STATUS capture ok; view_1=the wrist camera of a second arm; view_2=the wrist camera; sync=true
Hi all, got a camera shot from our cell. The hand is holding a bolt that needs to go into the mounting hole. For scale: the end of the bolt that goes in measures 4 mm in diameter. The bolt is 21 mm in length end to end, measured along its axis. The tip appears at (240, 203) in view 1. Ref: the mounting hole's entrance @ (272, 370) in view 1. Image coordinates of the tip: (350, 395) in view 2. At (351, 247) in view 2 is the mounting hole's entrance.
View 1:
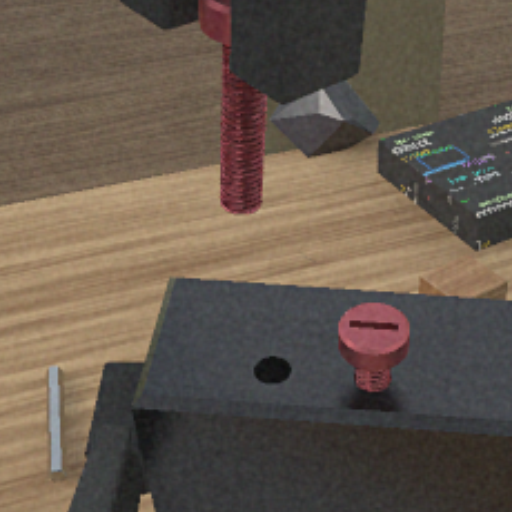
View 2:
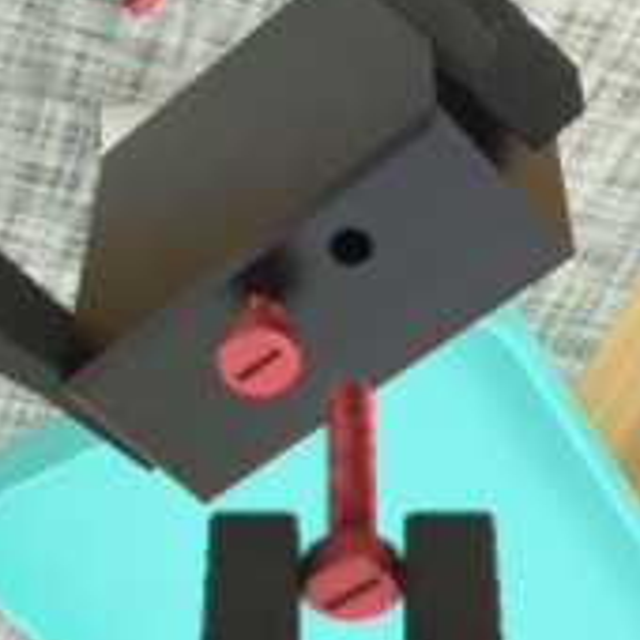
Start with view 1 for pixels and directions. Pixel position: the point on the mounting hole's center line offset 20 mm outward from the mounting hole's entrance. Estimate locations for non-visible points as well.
(262, 234)
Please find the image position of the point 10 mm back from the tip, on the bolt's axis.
(243, 107)
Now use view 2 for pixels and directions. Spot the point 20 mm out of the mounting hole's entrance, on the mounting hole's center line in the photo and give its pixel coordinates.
(351, 379)
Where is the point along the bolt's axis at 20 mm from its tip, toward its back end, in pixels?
(351, 588)
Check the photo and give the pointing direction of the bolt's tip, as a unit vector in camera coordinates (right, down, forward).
[0.00, -0.76, 0.65]
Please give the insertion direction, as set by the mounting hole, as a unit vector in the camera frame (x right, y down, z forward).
[0.01, -0.67, 0.74]
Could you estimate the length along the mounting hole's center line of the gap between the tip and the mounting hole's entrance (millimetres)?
25.2 mm
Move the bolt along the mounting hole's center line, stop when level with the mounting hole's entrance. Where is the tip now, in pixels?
(350, 225)
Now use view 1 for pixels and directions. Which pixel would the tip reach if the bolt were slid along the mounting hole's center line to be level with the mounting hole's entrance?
(257, 381)
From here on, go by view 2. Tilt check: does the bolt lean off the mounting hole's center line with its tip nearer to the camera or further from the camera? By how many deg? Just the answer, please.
Nearer, 7°
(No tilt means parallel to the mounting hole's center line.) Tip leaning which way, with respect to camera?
Toward the camera.
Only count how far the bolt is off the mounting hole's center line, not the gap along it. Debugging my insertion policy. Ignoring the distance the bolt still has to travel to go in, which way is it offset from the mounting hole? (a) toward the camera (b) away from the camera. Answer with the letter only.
a
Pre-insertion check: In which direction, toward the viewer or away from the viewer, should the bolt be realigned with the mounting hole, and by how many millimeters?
Away from the viewer, 2.4 mm
